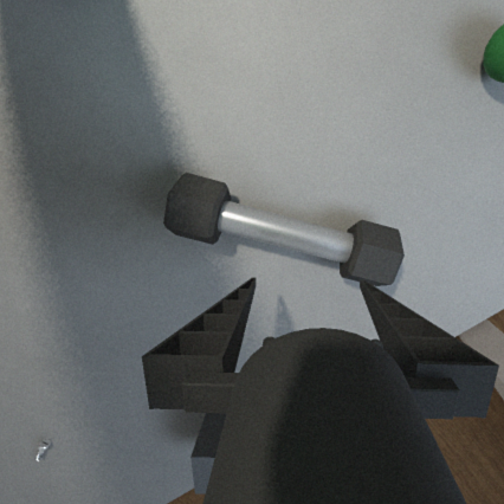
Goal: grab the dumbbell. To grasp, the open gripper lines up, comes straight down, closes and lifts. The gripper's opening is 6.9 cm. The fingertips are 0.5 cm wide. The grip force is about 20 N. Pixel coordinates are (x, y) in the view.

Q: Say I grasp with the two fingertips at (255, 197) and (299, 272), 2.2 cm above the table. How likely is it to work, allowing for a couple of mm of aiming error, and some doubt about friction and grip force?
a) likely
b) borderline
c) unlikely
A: c
